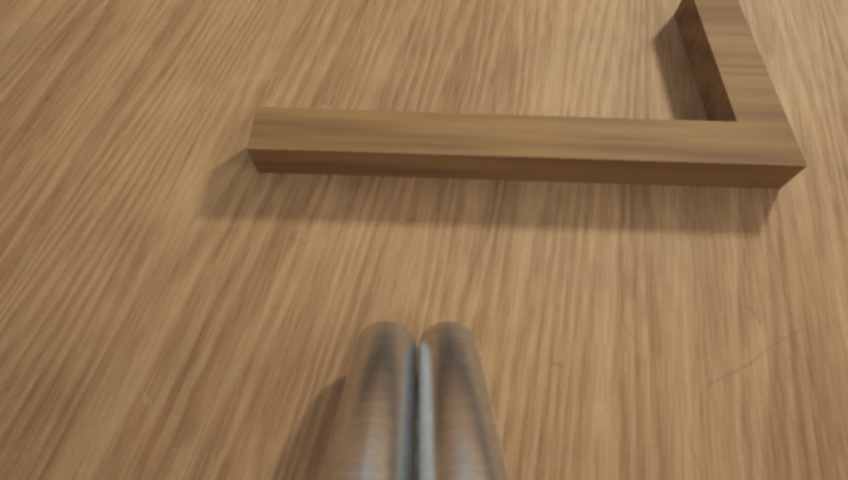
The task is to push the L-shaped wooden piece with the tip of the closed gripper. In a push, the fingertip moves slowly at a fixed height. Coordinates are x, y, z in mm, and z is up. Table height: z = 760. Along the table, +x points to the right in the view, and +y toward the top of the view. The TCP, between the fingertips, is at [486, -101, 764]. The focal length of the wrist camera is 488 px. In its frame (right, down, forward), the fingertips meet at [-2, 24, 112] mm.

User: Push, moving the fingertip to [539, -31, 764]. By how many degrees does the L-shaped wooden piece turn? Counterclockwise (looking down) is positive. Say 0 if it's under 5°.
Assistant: 0
